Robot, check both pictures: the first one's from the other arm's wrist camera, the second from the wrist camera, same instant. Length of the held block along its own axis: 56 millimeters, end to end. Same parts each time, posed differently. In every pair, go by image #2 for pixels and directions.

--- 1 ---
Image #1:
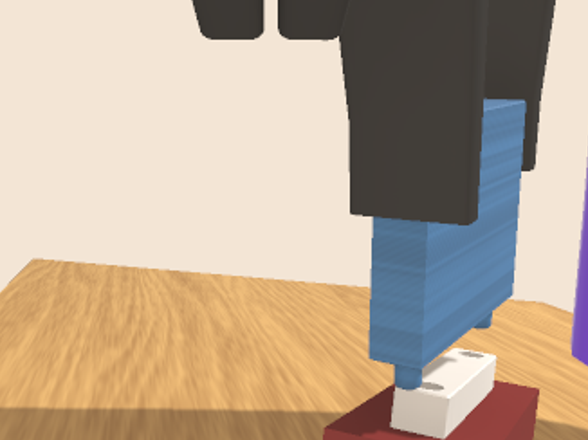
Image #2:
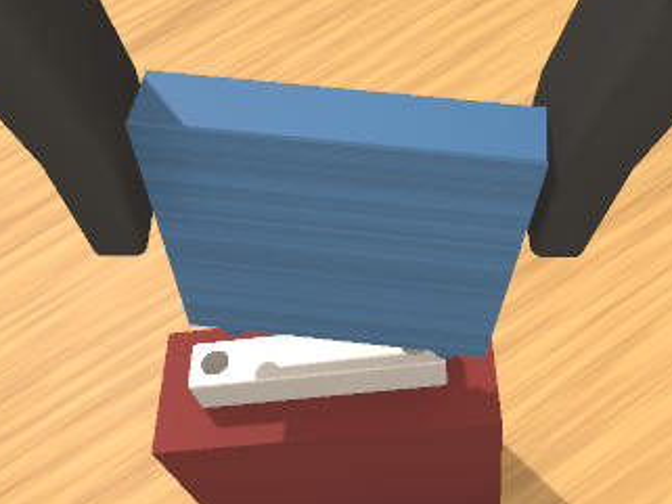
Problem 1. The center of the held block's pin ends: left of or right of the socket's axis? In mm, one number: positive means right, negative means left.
6
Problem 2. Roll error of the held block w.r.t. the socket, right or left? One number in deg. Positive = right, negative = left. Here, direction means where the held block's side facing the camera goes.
-7.4
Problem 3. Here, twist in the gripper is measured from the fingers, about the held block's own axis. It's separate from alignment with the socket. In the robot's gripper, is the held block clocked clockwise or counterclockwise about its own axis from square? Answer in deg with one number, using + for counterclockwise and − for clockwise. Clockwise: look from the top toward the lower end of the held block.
-7.4
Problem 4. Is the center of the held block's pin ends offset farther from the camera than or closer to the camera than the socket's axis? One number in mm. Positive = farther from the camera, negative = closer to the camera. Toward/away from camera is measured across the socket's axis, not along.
-2
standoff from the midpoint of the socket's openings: 5 mm

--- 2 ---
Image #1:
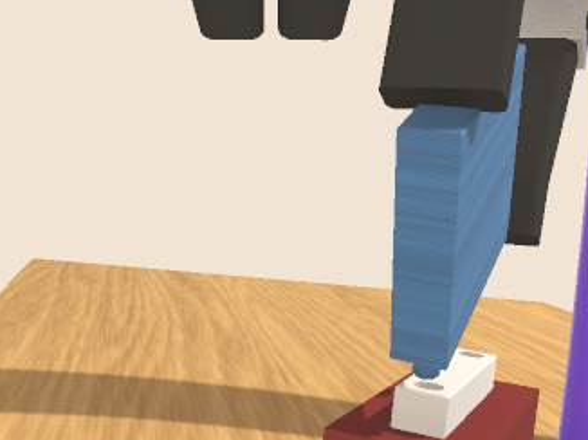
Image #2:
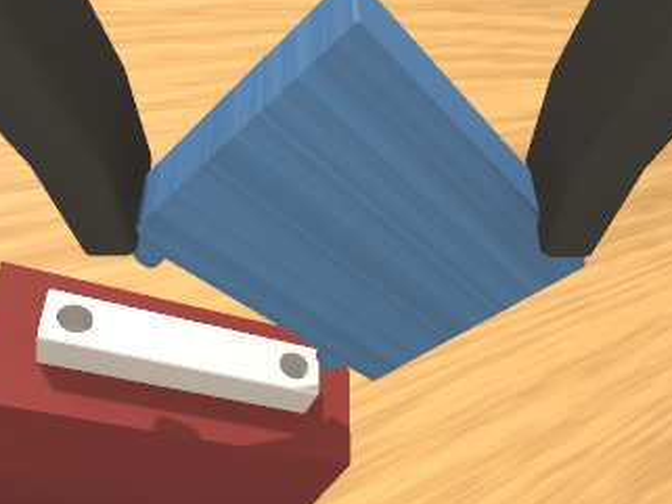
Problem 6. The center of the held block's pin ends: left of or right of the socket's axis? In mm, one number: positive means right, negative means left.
7
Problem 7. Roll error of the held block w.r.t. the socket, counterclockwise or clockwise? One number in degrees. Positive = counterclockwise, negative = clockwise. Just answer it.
0.6
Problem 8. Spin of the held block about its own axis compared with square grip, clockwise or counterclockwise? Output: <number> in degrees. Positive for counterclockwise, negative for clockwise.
3.1
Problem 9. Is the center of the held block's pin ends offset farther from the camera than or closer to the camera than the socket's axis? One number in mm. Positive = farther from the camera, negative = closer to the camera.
2
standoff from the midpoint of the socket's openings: 13 mm
